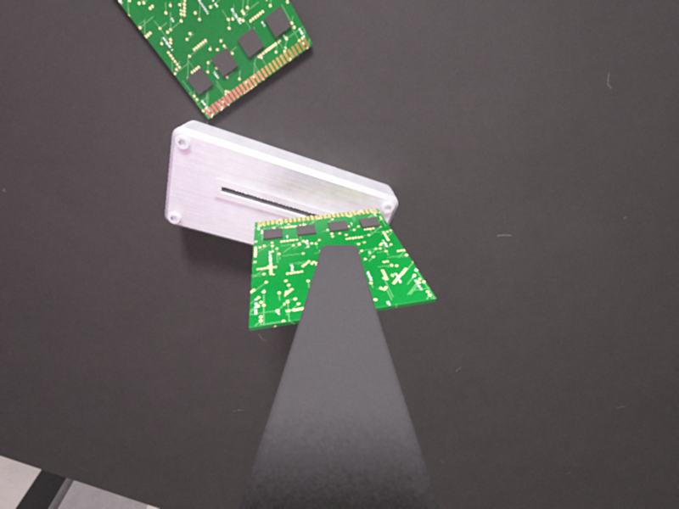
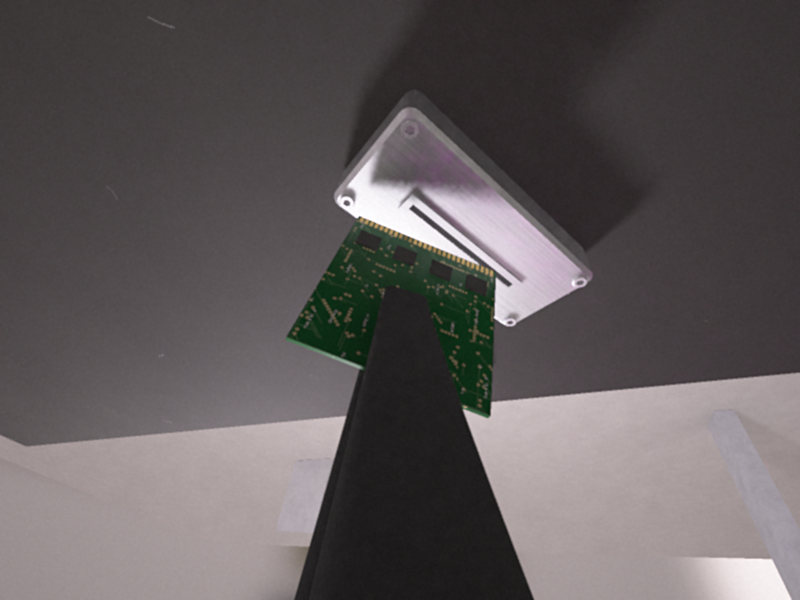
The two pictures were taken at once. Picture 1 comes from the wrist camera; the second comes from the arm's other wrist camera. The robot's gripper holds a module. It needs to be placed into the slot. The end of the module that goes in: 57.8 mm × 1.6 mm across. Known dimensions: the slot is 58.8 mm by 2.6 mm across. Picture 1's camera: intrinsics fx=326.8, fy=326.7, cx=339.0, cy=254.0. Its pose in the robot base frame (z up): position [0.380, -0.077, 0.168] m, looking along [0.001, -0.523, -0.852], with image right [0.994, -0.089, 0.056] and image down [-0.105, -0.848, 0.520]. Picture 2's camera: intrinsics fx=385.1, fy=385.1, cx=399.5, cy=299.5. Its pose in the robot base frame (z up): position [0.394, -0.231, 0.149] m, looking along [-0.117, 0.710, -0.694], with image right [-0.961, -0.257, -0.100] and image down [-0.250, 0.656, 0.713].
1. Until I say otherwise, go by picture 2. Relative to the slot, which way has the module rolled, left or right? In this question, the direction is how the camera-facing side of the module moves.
Left

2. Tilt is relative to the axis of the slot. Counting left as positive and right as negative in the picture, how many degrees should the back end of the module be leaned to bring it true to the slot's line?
-6°

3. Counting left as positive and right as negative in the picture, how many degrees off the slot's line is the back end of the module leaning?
6°

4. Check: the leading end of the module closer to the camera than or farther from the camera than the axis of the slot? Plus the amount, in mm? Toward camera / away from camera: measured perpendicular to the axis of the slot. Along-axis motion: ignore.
8 mm closer

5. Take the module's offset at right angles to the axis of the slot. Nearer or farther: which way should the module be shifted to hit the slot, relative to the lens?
Farther

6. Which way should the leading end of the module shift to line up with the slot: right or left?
Right

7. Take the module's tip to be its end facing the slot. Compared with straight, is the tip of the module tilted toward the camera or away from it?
The tip is tilted 5° away from the camera.
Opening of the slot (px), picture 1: [283, 207]
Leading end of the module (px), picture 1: [318, 216]
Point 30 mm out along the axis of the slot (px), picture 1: [276, 236]
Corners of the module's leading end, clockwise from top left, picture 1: [256, 221], [375, 208], [375, 211], [257, 224]
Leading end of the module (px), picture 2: [427, 245]
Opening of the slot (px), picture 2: [464, 249]
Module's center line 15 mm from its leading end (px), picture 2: [421, 267]
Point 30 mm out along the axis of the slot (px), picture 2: [465, 300]
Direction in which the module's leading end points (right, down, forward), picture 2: [0.21, -0.64, 0.74]
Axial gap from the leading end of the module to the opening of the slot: 8 mm
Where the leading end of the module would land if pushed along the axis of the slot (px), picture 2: [428, 232]
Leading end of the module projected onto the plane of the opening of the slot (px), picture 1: [318, 209]

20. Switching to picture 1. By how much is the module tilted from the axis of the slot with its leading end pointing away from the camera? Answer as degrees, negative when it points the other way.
-1
